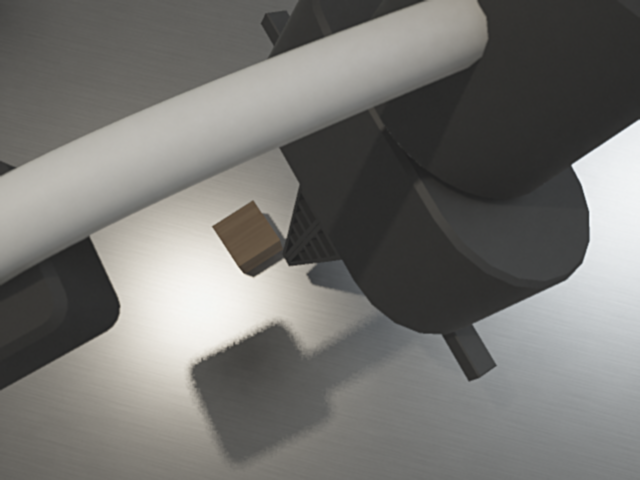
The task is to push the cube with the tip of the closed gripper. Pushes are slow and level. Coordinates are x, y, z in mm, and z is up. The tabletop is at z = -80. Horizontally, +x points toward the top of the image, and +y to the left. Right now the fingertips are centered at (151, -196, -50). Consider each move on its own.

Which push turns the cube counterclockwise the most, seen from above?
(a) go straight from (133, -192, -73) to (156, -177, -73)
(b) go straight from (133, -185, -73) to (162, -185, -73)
(b)

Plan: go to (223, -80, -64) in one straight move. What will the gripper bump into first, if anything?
Nothing

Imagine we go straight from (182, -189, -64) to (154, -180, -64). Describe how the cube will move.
It slides, and turns clockwise by about 35° (seen from above).
